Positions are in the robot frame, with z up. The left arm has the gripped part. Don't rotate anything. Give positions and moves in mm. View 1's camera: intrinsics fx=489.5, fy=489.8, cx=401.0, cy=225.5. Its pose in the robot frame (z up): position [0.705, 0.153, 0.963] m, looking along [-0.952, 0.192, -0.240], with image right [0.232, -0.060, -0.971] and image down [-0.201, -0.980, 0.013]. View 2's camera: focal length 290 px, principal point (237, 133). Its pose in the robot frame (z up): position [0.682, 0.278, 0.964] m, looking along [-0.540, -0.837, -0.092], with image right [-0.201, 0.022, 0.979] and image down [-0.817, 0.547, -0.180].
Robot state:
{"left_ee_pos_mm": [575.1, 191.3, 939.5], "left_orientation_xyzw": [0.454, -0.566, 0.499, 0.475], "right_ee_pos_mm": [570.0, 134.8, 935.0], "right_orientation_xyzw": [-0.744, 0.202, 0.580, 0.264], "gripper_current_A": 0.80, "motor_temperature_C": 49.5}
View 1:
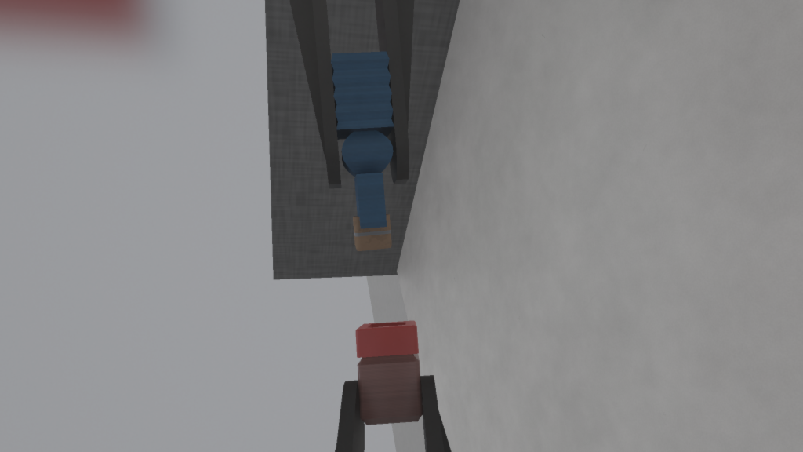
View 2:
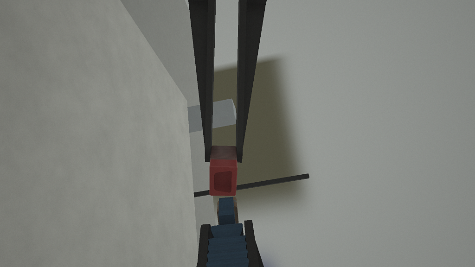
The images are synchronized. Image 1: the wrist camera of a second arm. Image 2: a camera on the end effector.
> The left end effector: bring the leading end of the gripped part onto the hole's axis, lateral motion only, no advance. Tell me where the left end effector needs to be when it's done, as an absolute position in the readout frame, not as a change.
[576.4, 191.3, 937.0]
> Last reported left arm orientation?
[0.454, -0.566, 0.499, 0.475]
